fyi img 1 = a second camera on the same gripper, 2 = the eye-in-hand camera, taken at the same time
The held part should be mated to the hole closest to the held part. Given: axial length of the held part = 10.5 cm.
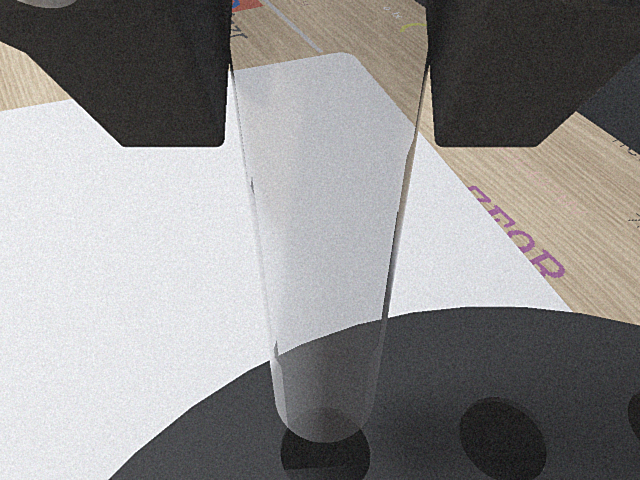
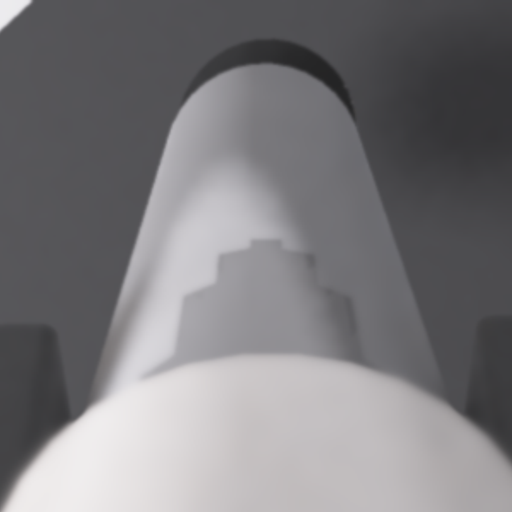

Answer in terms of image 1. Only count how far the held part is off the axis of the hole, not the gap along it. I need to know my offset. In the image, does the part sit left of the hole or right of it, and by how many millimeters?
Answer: Left of it, 1.3 mm
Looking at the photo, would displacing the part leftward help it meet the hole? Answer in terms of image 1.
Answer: No
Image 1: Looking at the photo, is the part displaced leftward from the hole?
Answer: Yes
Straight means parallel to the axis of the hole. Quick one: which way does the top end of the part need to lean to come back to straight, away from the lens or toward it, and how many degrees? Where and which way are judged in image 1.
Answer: Away from the lens, 2°
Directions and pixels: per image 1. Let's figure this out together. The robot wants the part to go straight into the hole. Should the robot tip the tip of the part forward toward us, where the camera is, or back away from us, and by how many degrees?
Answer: Forward toward us, 2 degrees.
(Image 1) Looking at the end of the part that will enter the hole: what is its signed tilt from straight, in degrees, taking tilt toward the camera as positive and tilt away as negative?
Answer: -2°
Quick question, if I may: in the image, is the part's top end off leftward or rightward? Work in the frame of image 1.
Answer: It is off 2° leftward.
